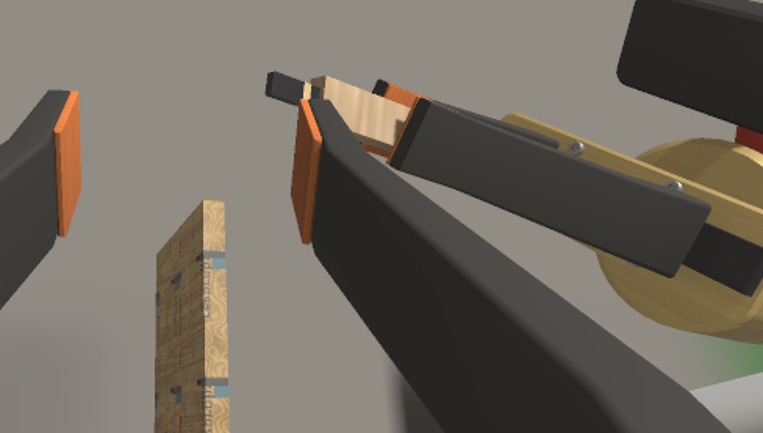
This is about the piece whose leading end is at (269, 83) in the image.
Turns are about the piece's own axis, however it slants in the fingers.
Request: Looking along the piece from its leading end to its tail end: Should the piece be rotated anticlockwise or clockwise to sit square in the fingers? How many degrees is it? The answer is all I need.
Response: 26 degrees clockwise
